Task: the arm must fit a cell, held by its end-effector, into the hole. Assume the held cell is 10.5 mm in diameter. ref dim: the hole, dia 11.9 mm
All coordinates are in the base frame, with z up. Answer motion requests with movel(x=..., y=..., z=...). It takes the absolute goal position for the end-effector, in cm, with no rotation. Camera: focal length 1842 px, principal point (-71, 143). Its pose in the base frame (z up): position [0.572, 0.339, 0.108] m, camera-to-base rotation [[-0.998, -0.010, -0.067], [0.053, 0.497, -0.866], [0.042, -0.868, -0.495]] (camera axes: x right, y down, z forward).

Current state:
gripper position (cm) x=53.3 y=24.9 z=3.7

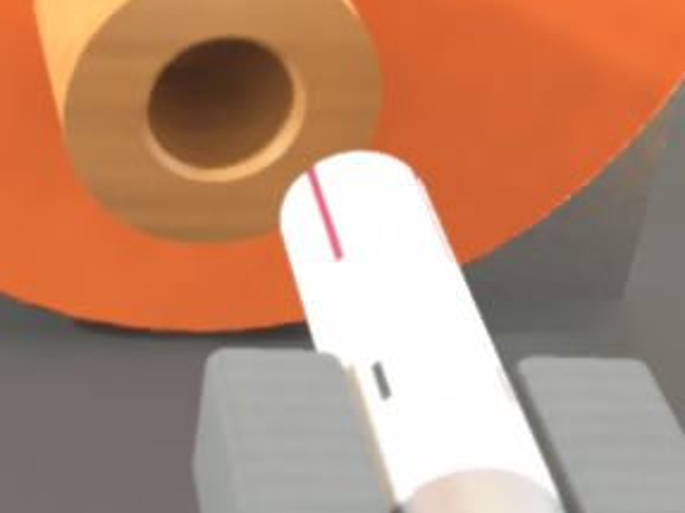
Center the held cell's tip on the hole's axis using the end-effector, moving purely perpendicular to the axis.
movel(x=54.0, y=24.9, z=3.7)
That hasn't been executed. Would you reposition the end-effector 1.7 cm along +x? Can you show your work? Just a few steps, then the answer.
Now at x=53.3 y=24.9 z=3.7
Move by x=1.7 y=0.0 z=0.0
x: 53.3 + 1.7 = 55.0
y: 24.9 + 0.0 = 24.9
z: 3.7 + 0.0 = 3.7
Answer: movel(x=55.0, y=24.9, z=3.7)
